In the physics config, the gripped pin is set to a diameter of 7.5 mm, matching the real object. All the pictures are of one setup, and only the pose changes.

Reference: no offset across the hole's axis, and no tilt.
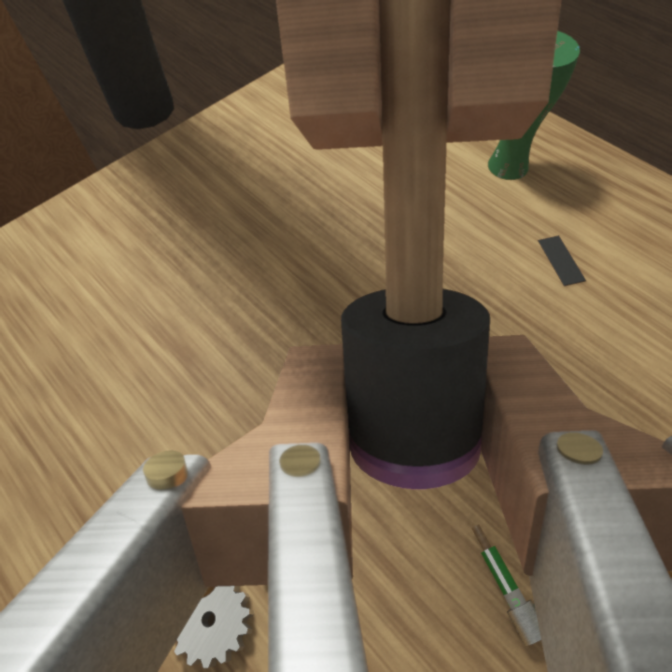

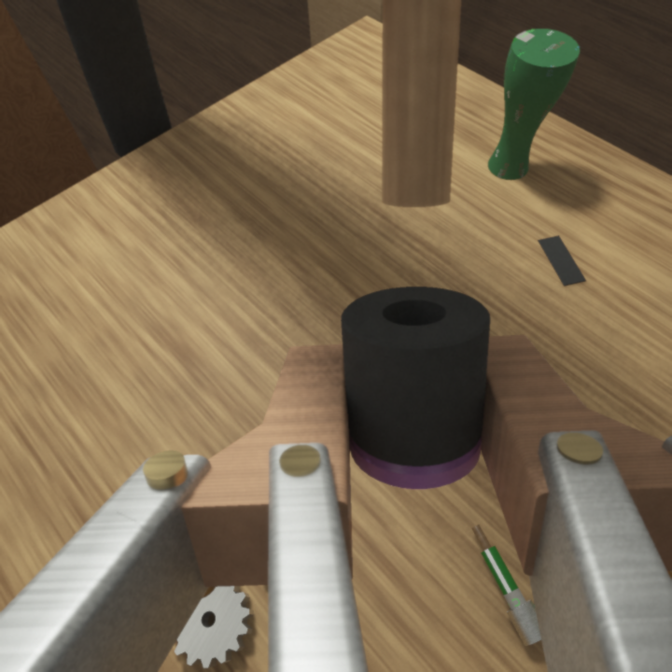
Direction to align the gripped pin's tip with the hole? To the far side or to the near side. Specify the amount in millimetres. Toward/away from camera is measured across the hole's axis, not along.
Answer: 6.4 mm to the far side
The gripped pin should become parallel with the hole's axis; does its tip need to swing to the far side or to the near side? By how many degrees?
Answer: 2° to the far side
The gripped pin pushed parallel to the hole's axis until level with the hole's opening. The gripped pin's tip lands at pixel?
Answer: (415, 332)
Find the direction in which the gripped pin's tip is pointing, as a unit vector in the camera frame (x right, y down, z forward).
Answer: [0.04, 0.91, 0.41]
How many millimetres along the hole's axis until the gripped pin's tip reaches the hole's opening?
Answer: 16.5 mm

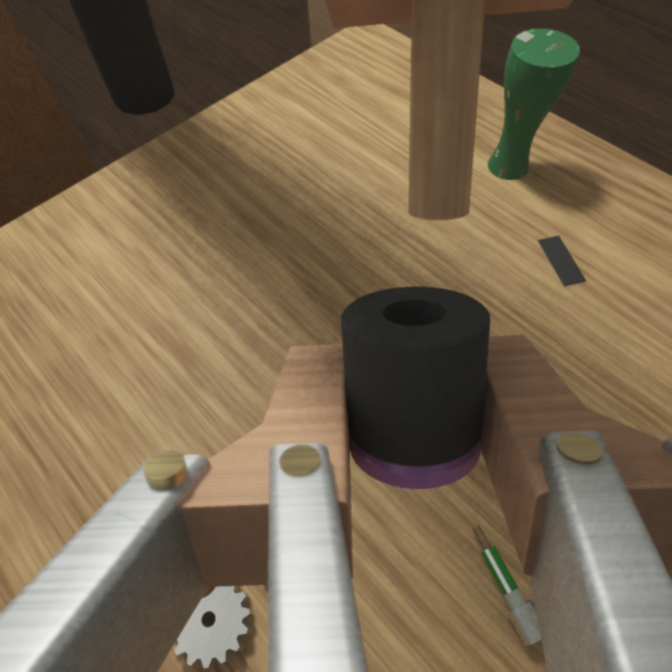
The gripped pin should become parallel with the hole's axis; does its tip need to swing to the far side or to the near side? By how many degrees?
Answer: 2° to the near side
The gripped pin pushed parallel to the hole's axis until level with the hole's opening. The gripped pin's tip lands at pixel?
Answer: (436, 310)
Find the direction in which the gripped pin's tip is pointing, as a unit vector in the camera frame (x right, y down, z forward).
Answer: [0.05, 0.87, 0.48]
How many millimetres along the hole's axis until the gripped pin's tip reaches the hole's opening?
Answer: 13.6 mm
